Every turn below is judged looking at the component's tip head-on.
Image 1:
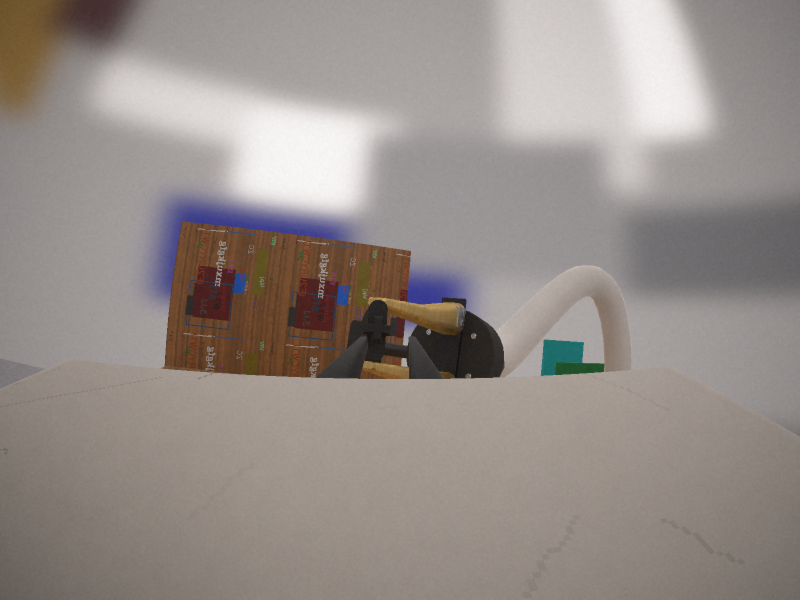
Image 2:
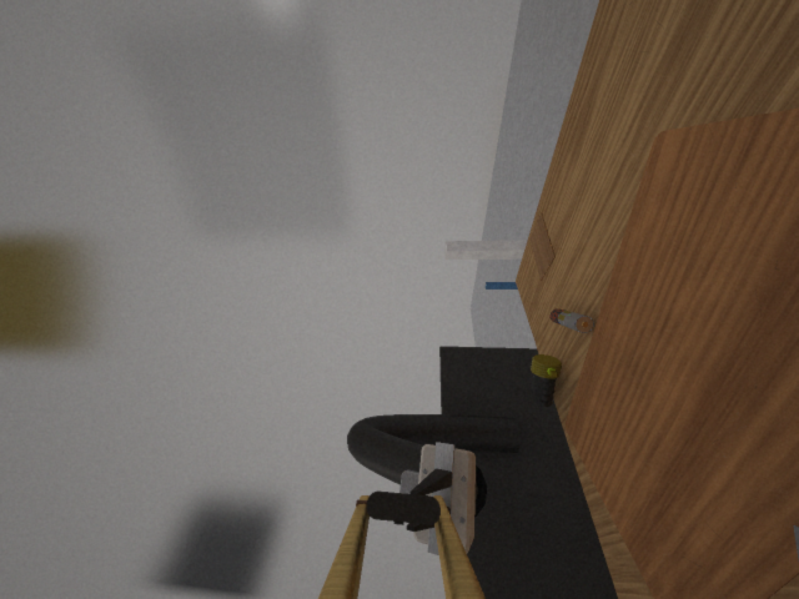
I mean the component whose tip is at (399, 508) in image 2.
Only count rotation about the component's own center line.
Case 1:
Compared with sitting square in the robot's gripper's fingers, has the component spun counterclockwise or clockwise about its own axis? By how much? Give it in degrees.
counterclockwise, 4°
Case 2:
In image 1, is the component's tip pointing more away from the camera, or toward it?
toward
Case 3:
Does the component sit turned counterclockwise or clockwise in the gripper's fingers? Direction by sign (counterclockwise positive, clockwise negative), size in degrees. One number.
4
